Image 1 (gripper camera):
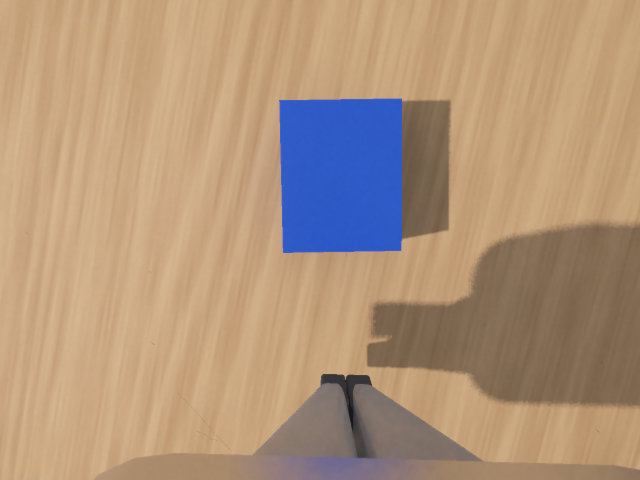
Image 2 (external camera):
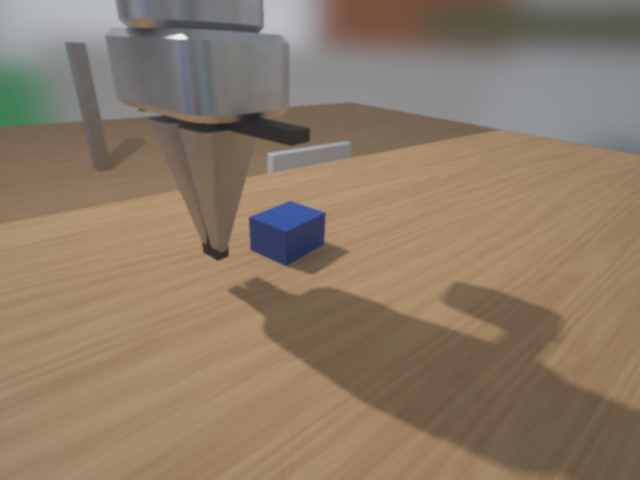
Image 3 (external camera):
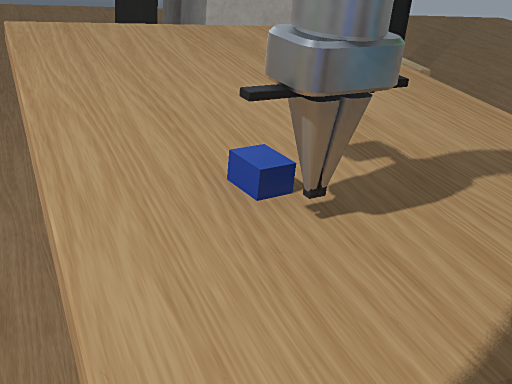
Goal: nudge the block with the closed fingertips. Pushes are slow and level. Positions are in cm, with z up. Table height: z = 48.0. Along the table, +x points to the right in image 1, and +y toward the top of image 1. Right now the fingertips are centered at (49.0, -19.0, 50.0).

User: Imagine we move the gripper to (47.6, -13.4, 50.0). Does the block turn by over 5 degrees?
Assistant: Yes

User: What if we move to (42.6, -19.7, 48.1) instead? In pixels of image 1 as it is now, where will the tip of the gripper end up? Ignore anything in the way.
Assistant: (159, 382)

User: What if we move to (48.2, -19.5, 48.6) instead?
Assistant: (320, 384)

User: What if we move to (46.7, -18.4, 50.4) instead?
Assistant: (271, 374)

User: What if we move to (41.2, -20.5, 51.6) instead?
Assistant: (65, 462)
